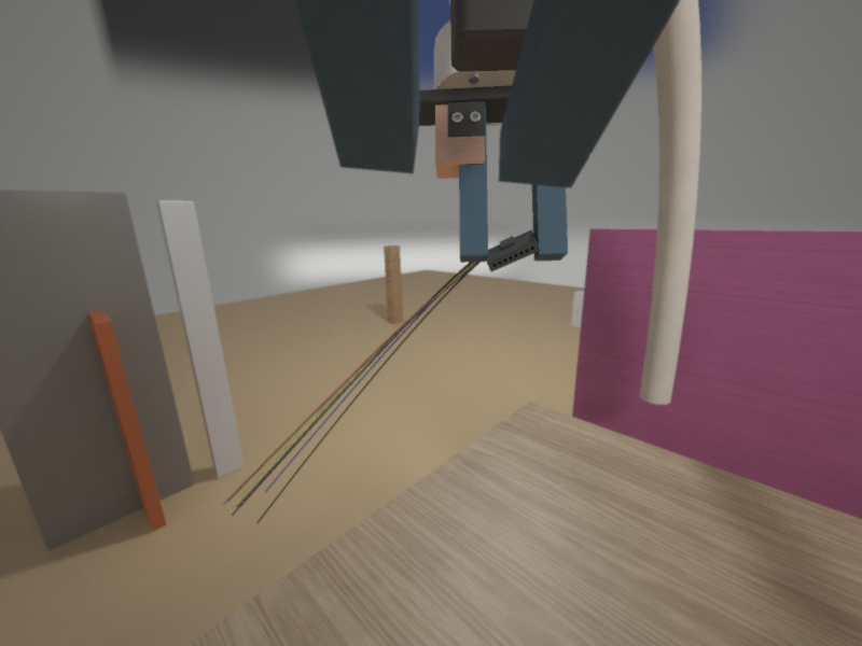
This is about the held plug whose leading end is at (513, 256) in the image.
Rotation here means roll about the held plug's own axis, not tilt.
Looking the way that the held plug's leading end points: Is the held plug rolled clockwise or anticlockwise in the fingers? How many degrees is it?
clockwise, 24.9°
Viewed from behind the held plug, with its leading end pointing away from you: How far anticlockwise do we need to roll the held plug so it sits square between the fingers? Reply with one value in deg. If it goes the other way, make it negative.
+24.9
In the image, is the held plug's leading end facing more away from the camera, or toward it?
toward
